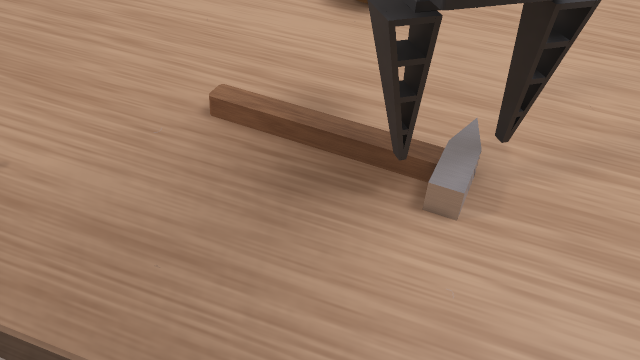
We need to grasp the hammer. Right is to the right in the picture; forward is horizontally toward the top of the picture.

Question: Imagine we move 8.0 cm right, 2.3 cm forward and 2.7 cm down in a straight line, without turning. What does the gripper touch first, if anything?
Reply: The hammer
